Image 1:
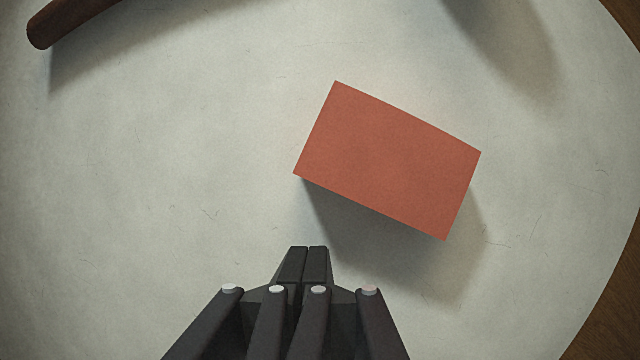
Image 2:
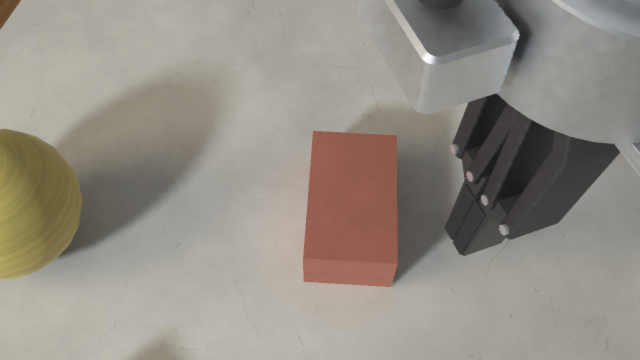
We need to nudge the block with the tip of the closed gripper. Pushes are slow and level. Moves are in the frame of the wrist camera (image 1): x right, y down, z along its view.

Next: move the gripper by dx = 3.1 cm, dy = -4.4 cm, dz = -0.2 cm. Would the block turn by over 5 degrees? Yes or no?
No
